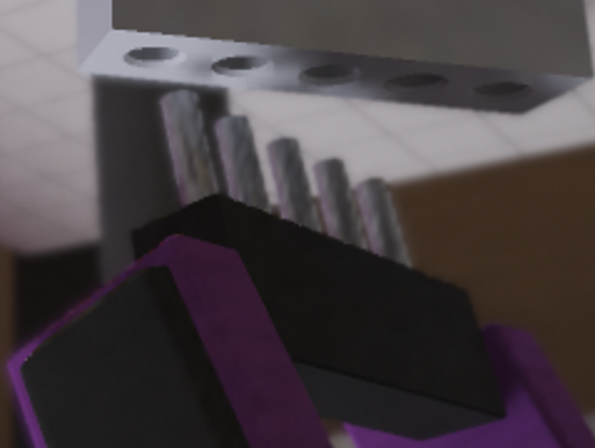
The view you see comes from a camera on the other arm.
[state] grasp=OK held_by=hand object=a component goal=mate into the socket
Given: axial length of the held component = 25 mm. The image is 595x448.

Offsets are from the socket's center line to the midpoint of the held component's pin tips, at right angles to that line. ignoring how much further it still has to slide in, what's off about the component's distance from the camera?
it's too far
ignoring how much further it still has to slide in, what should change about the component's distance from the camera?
make it closer
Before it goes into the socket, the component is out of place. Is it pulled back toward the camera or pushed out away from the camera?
Pushed out
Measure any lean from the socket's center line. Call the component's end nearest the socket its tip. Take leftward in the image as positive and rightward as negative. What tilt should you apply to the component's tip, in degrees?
-10°
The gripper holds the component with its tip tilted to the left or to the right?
The tip is tilted to the left.
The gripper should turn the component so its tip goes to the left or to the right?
So the tip goes to the right.
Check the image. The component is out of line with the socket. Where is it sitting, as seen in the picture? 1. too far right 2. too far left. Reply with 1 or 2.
2
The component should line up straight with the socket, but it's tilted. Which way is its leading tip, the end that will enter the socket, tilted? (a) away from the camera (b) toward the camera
a
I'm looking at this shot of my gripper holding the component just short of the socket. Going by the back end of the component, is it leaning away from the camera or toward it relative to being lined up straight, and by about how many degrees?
Toward the camera, 8°
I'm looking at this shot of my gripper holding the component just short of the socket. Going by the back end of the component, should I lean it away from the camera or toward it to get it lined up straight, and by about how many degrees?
Away from the camera, 8°
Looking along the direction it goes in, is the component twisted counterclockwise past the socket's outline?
No.
